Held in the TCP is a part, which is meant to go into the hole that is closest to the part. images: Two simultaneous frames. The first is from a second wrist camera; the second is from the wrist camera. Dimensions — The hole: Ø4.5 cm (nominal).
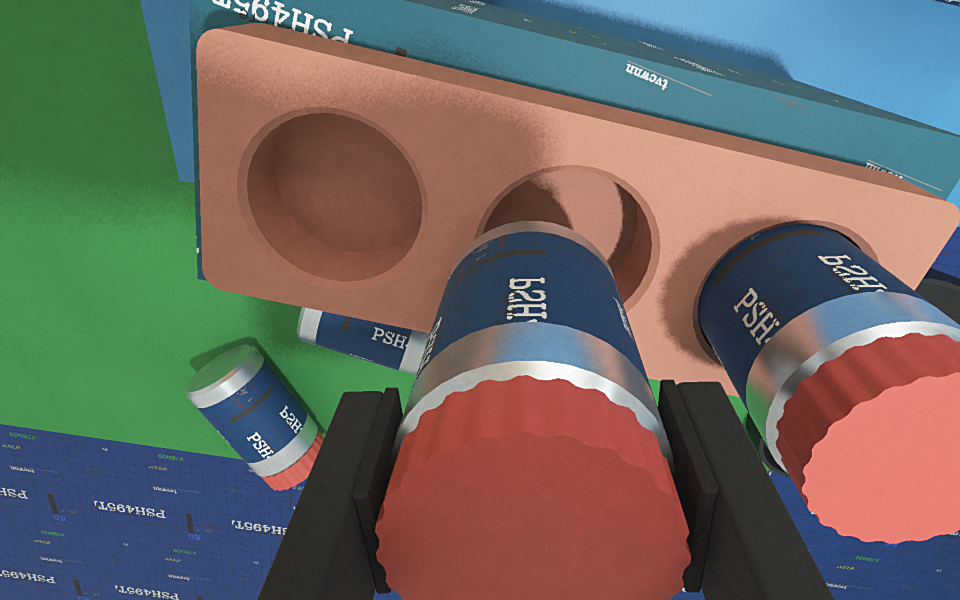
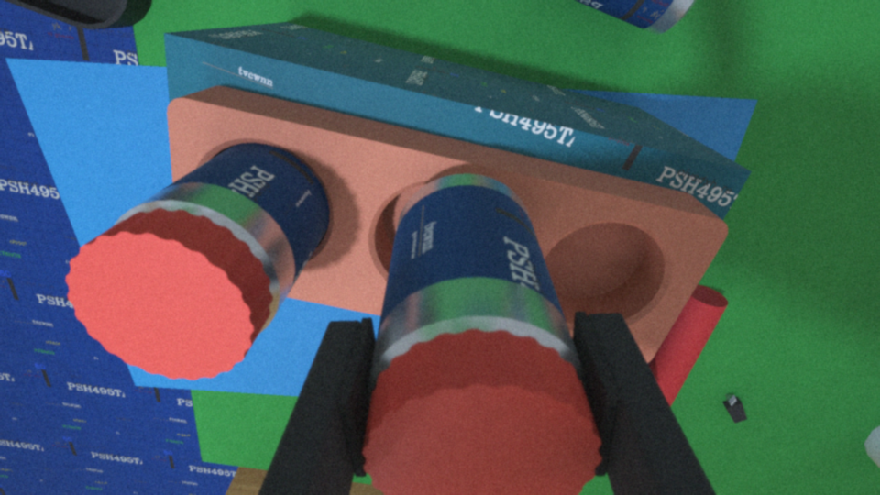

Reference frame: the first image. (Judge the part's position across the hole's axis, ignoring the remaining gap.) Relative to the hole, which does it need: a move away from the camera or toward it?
toward
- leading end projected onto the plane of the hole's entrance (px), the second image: (463, 223)
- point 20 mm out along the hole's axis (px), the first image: (572, 293)
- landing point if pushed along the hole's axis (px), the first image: (529, 286)
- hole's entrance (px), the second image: (437, 245)
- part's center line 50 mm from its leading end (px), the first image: (530, 419)
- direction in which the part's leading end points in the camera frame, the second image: [0.01, -0.53, 0.85]
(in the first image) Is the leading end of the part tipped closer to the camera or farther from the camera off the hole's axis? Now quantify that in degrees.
farther, 4 deg
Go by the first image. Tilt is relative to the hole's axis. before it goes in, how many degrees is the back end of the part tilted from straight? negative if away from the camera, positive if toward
+4°
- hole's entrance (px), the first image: (565, 256)
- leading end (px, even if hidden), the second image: (463, 233)
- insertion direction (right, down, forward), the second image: [0.04, -0.48, 0.88]
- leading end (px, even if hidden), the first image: (530, 299)
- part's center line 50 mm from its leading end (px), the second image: (471, 343)
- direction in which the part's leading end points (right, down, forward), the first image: [0.07, -0.42, 0.90]
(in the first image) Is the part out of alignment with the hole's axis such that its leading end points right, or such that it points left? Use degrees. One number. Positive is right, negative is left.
1
